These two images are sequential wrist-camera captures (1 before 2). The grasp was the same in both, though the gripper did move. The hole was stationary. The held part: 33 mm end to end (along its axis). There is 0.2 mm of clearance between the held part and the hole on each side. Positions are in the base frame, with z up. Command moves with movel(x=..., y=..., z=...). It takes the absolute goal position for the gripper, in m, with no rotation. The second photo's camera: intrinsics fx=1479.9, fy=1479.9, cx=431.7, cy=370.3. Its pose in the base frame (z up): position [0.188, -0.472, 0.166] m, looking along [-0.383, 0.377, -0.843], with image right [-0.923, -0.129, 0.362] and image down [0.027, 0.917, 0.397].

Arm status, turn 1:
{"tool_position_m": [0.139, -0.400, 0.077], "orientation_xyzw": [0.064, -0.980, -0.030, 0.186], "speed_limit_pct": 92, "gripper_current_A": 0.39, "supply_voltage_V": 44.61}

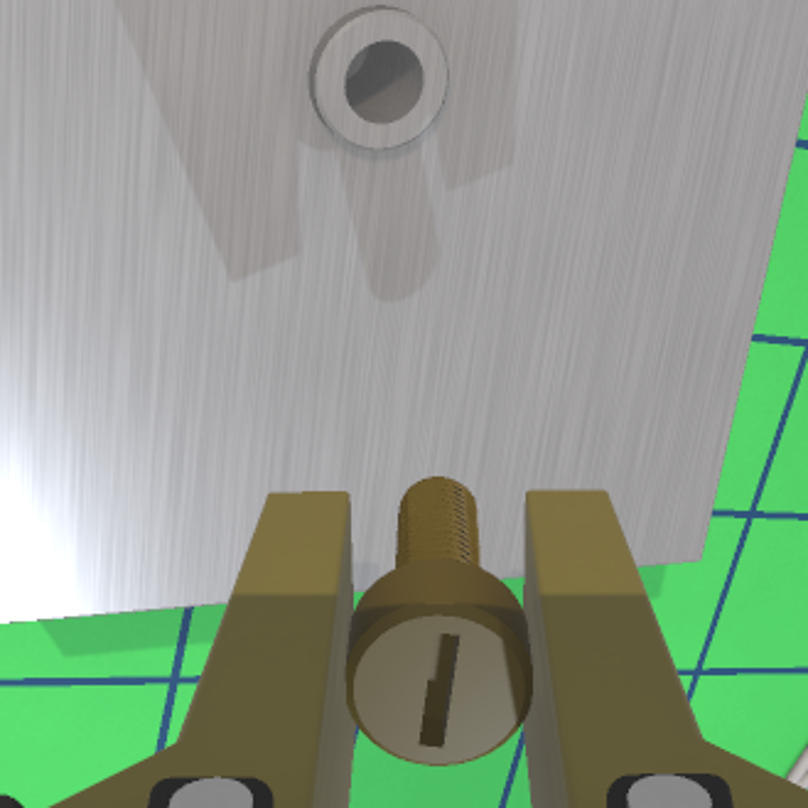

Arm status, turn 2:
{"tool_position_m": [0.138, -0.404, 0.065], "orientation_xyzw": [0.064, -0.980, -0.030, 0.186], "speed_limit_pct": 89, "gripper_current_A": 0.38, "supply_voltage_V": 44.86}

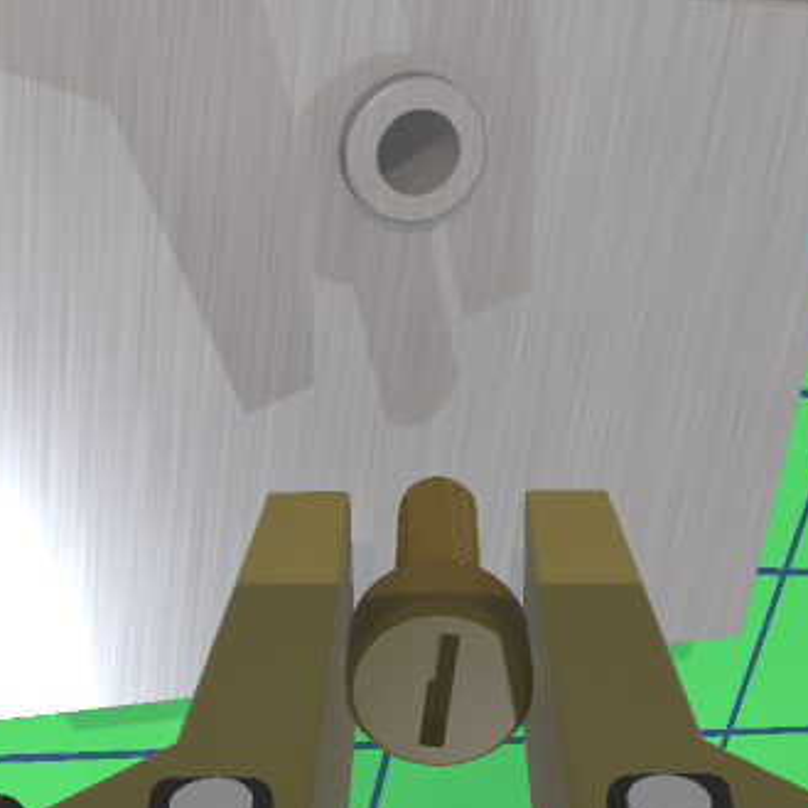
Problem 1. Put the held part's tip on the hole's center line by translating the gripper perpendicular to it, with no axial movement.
movel(x=0.142, y=-0.438, z=0.065)
